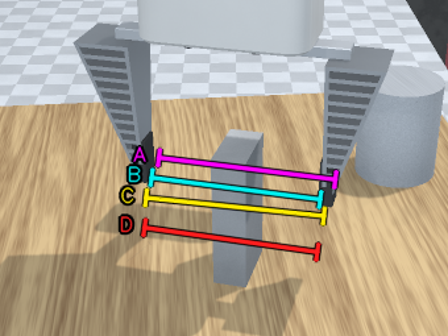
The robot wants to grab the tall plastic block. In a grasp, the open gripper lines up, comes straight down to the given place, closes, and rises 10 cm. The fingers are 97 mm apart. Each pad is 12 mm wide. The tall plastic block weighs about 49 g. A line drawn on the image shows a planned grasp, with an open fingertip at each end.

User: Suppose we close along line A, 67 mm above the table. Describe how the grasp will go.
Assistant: It's held firmly, and lifts cleanly.
